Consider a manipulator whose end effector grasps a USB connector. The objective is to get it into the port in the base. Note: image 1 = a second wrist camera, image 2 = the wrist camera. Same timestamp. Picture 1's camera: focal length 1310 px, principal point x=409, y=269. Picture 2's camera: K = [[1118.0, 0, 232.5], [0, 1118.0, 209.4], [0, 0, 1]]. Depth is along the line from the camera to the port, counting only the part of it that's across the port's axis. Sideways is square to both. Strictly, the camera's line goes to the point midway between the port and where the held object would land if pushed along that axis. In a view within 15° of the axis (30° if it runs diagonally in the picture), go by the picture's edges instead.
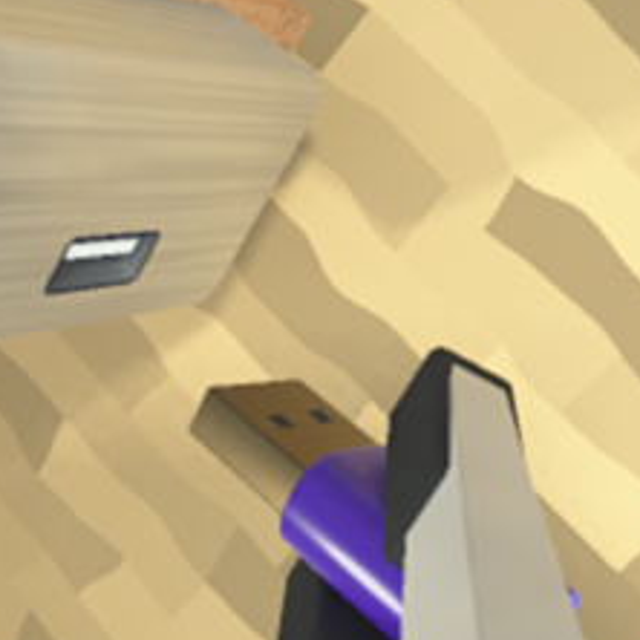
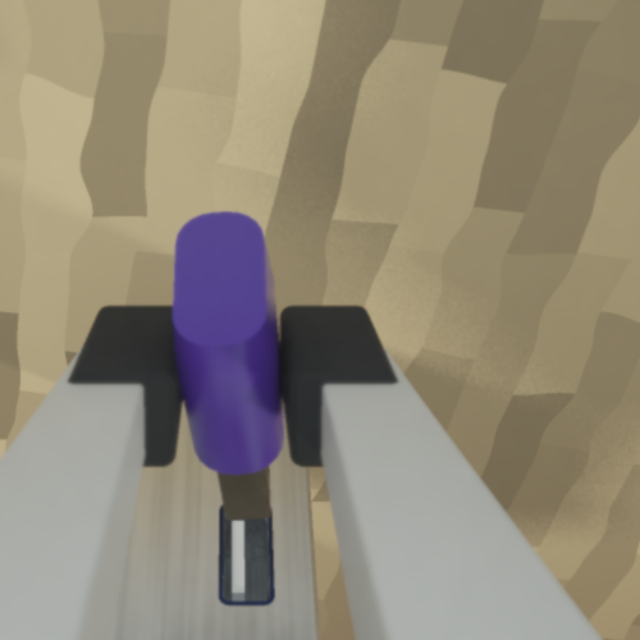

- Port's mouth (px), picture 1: x=104, y=261
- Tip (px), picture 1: x=244, y=402
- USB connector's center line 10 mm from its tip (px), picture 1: x=325, y=472
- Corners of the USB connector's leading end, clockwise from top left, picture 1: x=207, y=384, x=299, y=376, x=278, y=419, x=184, y=430
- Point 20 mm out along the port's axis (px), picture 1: x=264, y=393
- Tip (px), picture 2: x=247, y=465
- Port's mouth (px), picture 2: x=246, y=551
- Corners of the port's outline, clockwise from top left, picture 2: x=223, y=505, x=267, y=505, x=270, y=601, x=222, y=601
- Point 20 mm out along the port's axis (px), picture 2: x=247, y=438
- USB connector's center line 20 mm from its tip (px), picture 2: x=231, y=354
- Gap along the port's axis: 20.3 mm
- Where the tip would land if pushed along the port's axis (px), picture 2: x=246, y=580
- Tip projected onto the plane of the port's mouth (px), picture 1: x=78, y=264
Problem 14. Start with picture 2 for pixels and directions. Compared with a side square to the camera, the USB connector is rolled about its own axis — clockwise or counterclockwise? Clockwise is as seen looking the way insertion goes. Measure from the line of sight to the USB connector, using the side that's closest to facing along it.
Clockwise
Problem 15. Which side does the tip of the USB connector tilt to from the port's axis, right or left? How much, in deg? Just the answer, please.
Right, 4 degrees
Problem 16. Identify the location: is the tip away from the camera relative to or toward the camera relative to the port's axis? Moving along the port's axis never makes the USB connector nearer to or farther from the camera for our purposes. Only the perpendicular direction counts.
Toward
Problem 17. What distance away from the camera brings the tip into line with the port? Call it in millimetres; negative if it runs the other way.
3.8
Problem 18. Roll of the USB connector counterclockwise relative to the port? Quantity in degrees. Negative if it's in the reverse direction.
0
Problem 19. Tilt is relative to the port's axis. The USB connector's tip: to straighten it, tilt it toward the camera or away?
Toward, by 10°.
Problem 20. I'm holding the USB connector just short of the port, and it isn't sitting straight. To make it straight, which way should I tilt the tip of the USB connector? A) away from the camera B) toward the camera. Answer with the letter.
B
